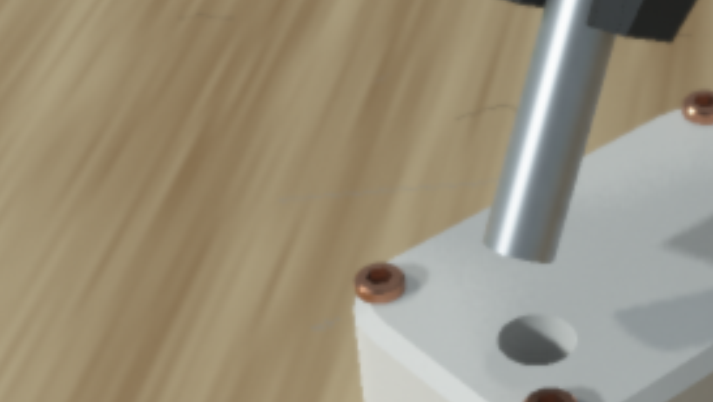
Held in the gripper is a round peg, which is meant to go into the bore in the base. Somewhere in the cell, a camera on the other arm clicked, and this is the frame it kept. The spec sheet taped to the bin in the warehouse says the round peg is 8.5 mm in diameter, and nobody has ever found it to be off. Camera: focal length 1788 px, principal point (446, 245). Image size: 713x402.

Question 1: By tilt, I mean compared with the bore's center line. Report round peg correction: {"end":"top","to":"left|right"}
{"end":"top","to":"left"}

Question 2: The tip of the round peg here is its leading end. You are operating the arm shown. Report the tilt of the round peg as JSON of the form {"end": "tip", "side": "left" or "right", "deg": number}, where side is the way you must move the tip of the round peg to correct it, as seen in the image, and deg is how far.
{"end": "tip", "side": "right", "deg": 17}

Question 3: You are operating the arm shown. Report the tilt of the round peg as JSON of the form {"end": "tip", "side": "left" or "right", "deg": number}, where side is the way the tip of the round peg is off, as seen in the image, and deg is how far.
{"end": "tip", "side": "left", "deg": 17}

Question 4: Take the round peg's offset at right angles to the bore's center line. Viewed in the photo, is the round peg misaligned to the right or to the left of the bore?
Left

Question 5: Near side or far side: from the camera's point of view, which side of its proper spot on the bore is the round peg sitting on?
Far side

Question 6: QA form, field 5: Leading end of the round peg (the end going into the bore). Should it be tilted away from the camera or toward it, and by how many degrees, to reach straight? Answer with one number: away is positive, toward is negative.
25°

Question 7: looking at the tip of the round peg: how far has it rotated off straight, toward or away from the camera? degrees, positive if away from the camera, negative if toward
-25°

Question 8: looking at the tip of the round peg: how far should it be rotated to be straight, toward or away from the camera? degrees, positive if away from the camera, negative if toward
+25°
